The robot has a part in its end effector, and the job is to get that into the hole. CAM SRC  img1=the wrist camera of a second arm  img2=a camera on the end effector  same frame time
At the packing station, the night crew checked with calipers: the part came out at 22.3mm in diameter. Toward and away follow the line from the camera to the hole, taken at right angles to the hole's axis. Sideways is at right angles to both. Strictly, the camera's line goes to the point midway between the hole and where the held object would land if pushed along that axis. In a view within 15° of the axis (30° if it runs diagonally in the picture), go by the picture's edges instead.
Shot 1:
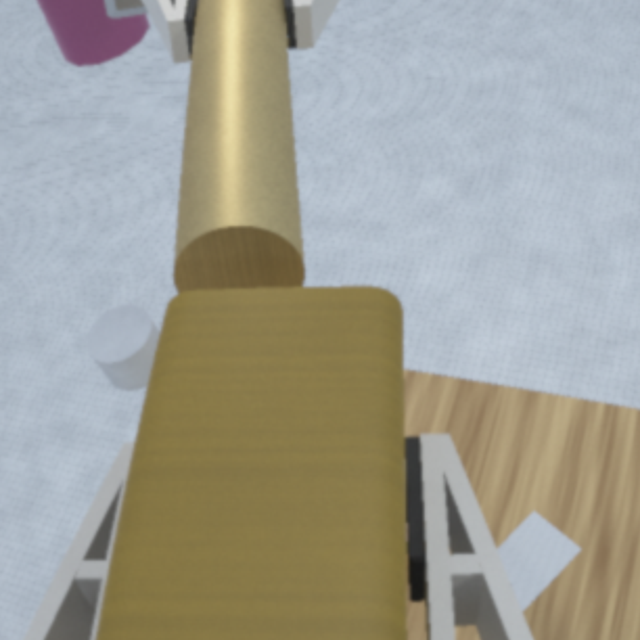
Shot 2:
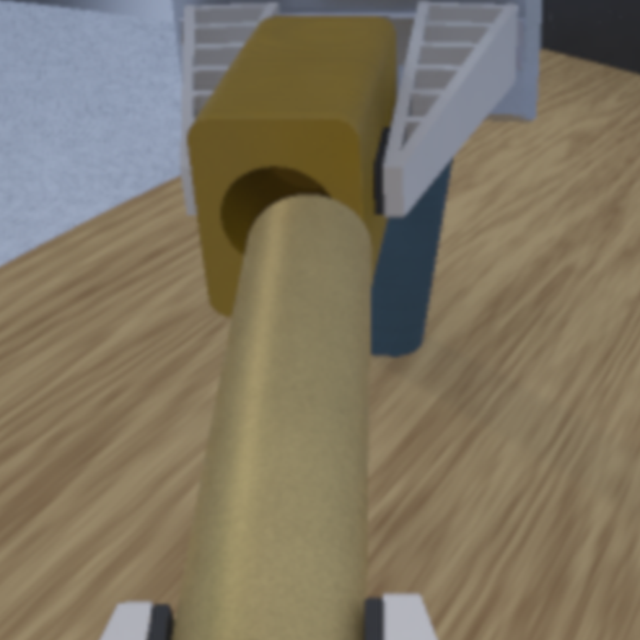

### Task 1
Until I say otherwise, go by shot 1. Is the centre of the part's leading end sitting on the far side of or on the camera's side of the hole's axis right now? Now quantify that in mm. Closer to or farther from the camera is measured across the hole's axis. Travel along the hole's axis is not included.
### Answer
3 mm to the camera's side
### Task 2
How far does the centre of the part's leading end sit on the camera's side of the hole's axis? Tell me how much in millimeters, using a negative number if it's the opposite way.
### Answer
3
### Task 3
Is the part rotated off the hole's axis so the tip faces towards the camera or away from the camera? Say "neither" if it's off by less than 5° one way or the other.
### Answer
neither
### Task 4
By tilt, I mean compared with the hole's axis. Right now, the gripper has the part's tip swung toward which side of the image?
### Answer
Right
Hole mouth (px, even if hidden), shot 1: (294, 395)
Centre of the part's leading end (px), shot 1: (239, 276)
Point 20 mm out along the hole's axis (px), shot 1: (302, 307)
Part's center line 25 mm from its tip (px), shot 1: (238, 187)
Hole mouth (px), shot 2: (279, 219)
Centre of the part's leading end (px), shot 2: (309, 250)
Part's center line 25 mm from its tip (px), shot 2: (301, 323)
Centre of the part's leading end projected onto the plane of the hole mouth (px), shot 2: (328, 194)
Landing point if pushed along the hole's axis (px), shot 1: (222, 371)
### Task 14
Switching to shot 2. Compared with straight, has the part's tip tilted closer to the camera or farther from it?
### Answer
Farther from the camera.
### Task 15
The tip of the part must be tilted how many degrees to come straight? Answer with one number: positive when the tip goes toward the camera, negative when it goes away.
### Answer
+5°
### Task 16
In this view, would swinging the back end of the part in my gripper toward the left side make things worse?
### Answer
No
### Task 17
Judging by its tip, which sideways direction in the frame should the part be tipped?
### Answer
Right
